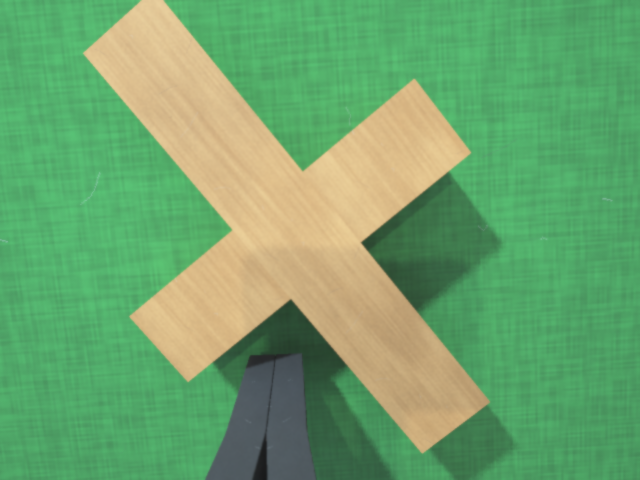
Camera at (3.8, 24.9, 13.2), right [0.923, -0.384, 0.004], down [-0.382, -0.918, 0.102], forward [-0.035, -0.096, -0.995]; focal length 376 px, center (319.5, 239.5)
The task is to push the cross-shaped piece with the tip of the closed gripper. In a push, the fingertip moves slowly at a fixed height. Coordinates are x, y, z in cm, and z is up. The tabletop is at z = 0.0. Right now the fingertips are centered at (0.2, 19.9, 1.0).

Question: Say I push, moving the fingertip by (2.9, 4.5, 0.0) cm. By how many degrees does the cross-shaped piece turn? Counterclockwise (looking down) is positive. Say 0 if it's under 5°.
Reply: 0

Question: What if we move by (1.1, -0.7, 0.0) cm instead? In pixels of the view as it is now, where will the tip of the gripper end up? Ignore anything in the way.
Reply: (315, 386)
